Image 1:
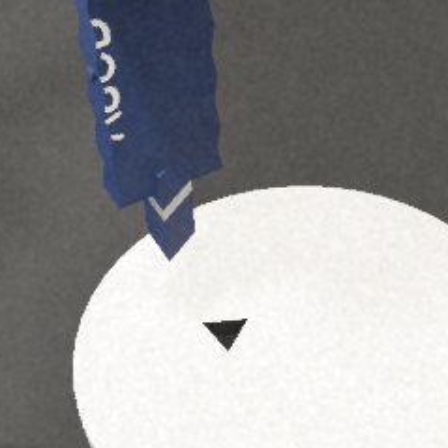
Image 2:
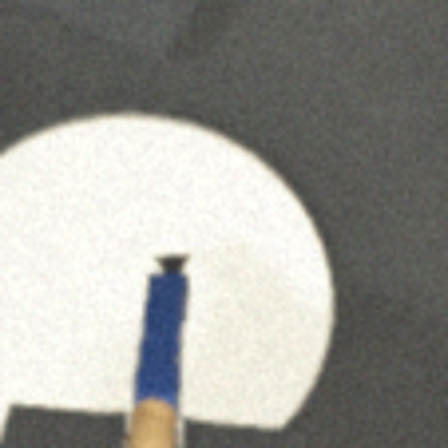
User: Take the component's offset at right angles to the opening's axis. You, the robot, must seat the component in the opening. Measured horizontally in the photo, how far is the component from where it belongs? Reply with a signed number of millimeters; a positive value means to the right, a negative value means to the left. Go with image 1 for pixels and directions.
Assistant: -6 mm
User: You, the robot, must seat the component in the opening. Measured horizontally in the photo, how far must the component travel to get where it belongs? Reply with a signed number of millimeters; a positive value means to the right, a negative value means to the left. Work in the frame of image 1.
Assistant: +6 mm
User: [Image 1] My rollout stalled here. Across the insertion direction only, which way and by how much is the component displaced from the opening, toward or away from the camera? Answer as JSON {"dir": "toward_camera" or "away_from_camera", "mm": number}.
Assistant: {"dir": "toward_camera", "mm": 3}
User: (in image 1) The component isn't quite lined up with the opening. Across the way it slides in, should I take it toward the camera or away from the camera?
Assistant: away
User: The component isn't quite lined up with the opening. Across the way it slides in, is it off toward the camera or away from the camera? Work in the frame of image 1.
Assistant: toward
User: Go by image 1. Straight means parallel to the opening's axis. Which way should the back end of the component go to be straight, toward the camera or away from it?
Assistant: Away from the camera, by 2°.
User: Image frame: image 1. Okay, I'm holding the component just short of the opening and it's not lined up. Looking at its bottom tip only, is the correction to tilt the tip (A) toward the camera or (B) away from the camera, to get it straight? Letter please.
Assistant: A
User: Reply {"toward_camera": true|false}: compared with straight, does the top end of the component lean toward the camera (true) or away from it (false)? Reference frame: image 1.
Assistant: {"toward_camera": true}
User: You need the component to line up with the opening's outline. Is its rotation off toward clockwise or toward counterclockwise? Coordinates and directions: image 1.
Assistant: It's off toward clockwise.
